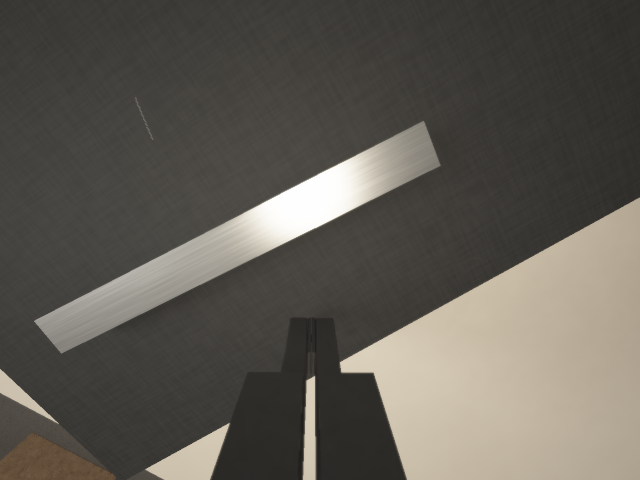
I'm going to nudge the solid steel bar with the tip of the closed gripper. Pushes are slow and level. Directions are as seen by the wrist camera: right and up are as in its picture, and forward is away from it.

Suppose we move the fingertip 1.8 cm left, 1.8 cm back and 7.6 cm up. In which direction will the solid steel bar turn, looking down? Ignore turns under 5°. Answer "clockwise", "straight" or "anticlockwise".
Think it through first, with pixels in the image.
The push goes from (311, 326) to (273, 178).
In the image, it goes mostly up.
The center of mass is at (234, 241).
The push's line passes right of the center of mass.
Pushing up, right of the center of mass, turns it counterclockwise.
Answer: anticlockwise

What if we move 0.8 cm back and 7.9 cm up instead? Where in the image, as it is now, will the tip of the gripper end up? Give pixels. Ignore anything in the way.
(311, 178)
